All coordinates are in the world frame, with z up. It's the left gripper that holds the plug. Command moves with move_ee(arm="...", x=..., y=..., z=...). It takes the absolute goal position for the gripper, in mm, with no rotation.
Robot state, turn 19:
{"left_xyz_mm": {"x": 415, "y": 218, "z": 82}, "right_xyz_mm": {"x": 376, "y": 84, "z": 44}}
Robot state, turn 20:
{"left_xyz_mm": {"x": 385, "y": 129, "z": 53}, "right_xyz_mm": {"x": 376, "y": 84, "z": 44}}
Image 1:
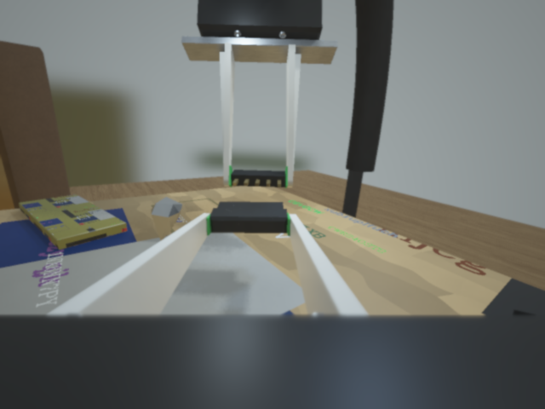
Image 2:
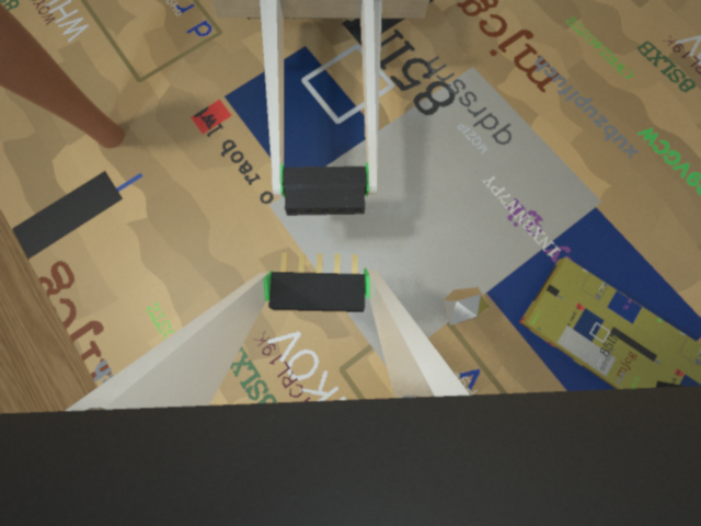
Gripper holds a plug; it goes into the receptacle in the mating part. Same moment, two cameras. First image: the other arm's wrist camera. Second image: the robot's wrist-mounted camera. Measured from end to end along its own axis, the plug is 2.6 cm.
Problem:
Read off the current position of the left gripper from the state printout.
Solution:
{"x": 385, "y": 129, "z": 53}
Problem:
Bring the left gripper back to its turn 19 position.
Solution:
move_ee(arm="left", x=415, y=218, z=82)
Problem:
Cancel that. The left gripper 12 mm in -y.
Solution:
move_ee(arm="left", x=385, y=117, z=53)
